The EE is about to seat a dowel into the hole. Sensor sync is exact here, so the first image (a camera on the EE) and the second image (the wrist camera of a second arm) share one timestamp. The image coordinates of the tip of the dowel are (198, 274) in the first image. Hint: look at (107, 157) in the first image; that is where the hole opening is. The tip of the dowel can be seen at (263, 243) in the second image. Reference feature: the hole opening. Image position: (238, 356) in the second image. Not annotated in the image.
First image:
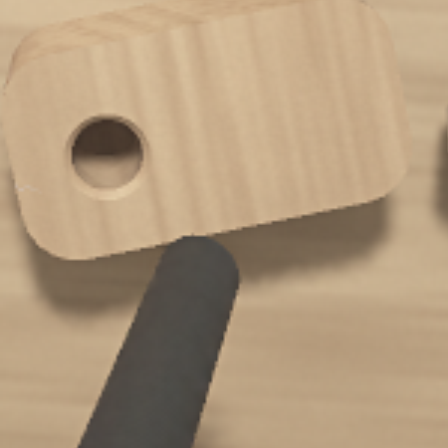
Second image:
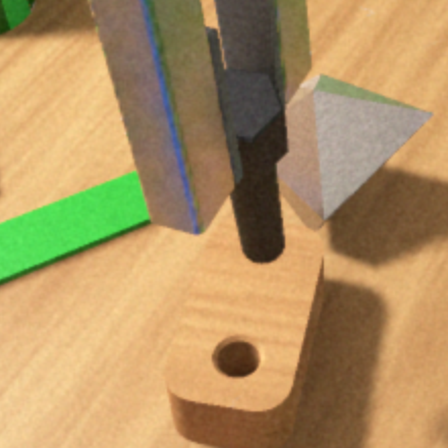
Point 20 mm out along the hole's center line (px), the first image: (110, 212)
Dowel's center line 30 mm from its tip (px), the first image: (137, 442)
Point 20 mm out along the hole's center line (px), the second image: (233, 304)
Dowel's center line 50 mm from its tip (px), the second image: (242, 121)
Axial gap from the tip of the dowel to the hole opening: 30.8 mm
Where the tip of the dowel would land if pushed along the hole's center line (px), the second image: (267, 328)
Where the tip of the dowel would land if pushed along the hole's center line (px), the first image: (177, 178)
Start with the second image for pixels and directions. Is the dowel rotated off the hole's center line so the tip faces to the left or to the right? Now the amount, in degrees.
Right, 3°
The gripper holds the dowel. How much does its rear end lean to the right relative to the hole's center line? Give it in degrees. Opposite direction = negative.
-3
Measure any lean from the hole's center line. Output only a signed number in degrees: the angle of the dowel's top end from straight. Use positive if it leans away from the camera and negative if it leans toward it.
-17
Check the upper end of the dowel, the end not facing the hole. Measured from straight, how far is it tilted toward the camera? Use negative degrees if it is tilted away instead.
17°
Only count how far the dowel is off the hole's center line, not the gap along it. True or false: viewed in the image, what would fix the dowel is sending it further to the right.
False
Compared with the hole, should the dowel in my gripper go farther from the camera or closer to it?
It should go closer to the camera.
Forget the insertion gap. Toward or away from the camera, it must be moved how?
Toward the camera
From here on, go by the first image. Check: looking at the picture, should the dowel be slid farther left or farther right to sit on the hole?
Farther left
